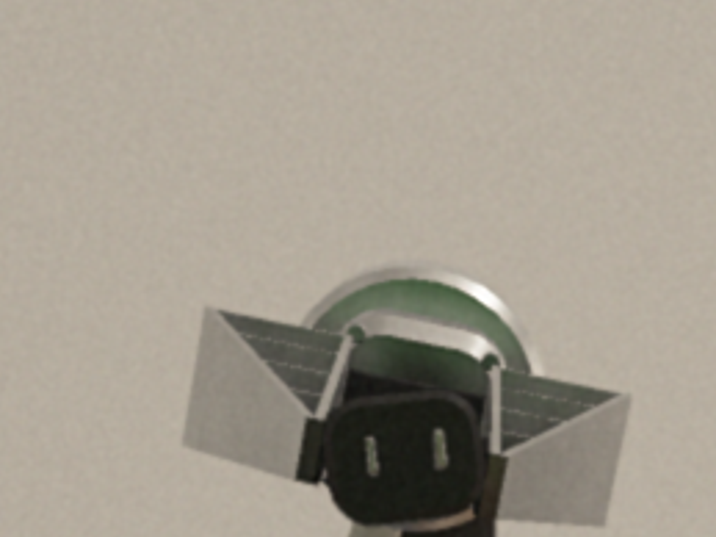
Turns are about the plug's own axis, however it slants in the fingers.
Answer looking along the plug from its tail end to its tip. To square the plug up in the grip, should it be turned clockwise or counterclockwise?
Counterclockwise

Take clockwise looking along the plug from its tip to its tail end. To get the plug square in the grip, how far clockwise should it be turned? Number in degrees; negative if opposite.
18

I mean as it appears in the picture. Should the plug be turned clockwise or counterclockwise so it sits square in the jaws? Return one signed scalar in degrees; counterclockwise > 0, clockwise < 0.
-18
